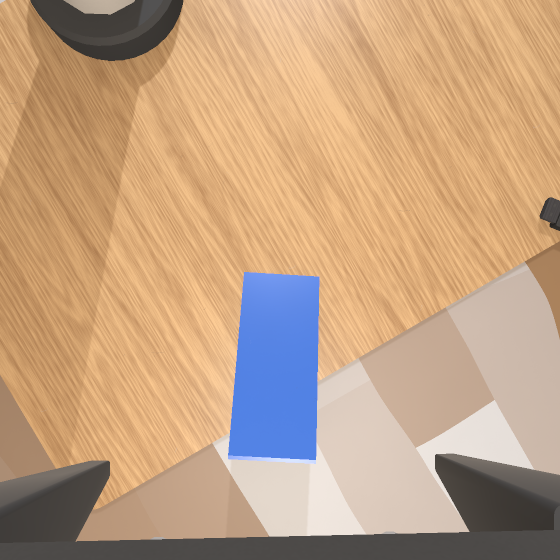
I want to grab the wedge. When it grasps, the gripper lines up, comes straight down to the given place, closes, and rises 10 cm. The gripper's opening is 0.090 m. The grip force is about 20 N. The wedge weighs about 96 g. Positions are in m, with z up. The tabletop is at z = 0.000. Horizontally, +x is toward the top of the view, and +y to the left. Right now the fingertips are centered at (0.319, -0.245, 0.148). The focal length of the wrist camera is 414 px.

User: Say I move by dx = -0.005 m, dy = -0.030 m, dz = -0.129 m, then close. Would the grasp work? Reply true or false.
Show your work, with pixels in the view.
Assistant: Open fingertips: (247, 374) and (399, 372)
Their height above the table: 0.019 m
Way in: a finger hits the wedge at (239, 381).
Answer: false
